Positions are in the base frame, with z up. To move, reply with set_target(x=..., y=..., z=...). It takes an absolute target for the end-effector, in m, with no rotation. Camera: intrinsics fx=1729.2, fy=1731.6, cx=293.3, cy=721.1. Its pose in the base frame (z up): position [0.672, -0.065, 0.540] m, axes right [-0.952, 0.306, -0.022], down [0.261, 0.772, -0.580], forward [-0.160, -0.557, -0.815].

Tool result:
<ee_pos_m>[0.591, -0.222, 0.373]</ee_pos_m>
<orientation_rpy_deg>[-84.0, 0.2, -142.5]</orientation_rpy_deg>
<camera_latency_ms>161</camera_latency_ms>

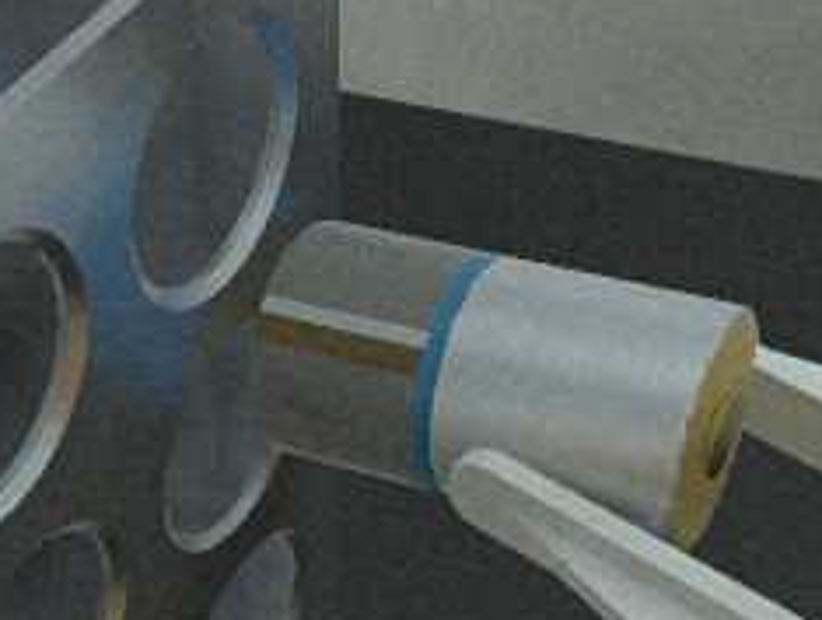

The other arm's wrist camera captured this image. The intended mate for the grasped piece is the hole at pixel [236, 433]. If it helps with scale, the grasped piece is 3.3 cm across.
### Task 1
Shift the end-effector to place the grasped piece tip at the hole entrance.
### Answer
set_target(x=0.603, y=-0.217, z=0.362)
